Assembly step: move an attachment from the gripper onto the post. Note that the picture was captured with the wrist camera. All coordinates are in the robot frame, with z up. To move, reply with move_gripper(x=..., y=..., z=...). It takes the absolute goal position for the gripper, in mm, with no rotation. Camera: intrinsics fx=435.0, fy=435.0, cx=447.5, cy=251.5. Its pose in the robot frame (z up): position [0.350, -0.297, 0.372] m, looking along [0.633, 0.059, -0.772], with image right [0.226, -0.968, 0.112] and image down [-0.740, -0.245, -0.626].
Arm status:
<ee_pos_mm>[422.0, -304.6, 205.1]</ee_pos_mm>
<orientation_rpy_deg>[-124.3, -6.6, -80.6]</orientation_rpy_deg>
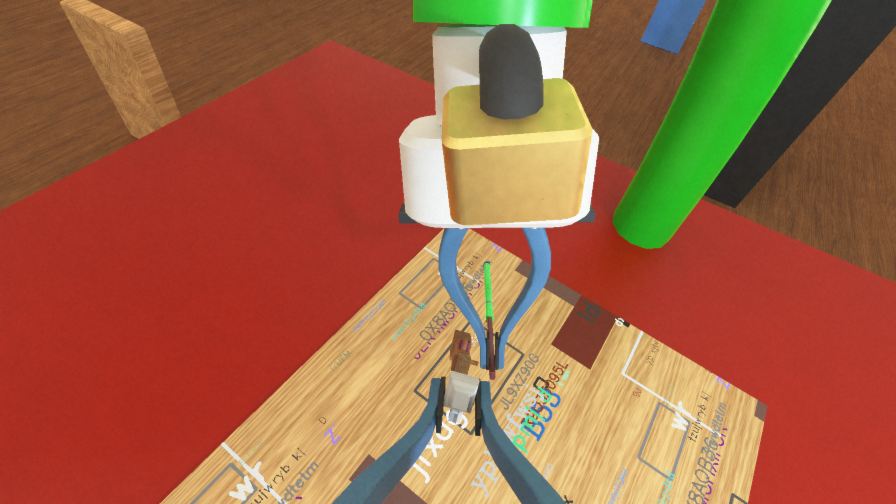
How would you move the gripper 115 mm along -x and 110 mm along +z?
move_gripper(x=307.0, y=-304.6, z=315.1)

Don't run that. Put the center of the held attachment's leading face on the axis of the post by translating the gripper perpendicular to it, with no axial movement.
move_gripper(x=413.9, y=-329.1, z=184.1)
